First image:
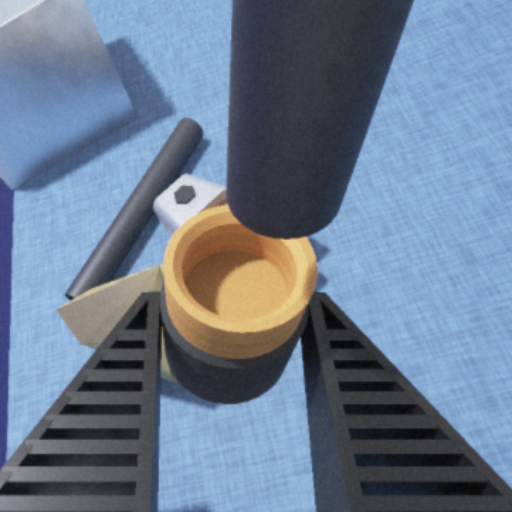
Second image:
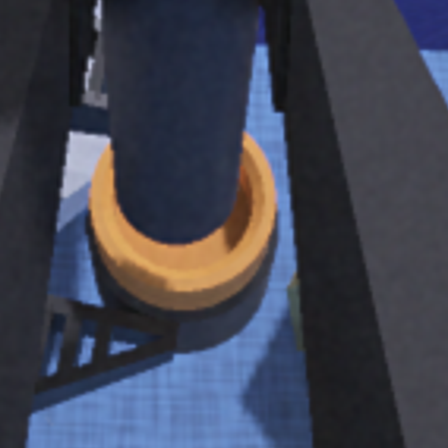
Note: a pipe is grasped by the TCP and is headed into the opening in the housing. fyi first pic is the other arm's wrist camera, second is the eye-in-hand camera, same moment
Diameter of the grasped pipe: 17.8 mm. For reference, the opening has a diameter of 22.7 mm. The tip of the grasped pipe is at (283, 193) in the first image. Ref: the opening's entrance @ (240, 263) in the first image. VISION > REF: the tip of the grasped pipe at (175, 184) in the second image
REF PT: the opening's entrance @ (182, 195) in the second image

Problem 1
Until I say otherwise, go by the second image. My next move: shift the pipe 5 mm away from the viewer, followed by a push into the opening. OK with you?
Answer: Not yet. Swing the pipe's tail end 2.7° toward the viewer, pivoting on its tip. Then make that move, and push it straight in.
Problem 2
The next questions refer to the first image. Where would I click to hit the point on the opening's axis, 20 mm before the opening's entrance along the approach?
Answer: (253, 188)
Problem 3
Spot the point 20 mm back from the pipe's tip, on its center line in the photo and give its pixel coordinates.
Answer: (306, 69)
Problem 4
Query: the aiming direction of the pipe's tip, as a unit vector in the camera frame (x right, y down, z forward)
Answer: [0.05, 0.43, 0.90]
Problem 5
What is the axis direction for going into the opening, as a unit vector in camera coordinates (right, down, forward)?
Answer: [0.00, 0.44, 0.90]
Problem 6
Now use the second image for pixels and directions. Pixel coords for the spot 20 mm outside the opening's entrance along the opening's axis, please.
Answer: (183, 151)
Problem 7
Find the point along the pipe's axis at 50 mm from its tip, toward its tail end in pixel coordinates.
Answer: (179, 21)
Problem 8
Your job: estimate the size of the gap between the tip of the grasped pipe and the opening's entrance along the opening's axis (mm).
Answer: 19 mm
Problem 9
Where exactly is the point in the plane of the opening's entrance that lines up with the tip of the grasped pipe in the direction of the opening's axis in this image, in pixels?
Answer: (175, 224)
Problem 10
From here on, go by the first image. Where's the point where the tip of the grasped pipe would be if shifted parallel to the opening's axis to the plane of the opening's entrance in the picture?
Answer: (265, 265)
